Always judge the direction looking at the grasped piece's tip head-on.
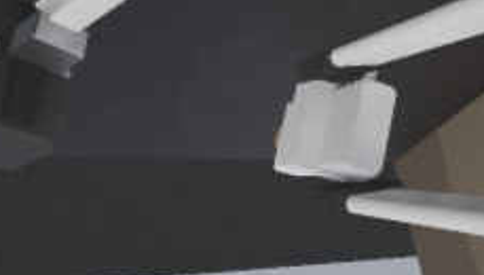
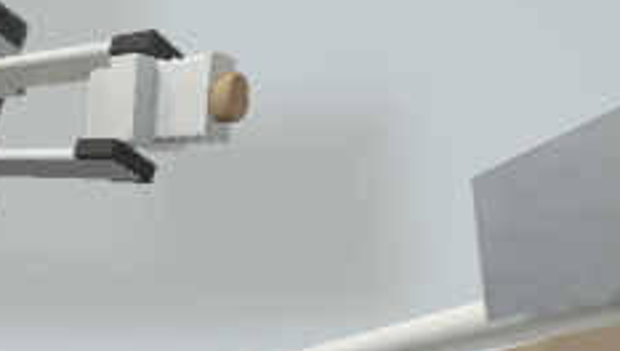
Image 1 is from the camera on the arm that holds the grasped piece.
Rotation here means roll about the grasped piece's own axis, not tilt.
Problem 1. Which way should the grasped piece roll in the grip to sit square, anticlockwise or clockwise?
clockwise
